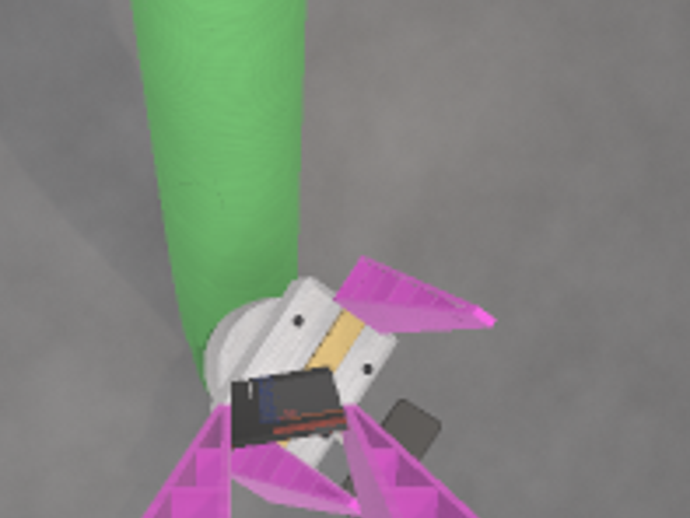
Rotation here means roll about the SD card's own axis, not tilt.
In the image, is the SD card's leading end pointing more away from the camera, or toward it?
Away

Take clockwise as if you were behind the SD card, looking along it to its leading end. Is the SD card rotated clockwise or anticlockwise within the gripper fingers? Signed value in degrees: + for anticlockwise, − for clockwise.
10.5
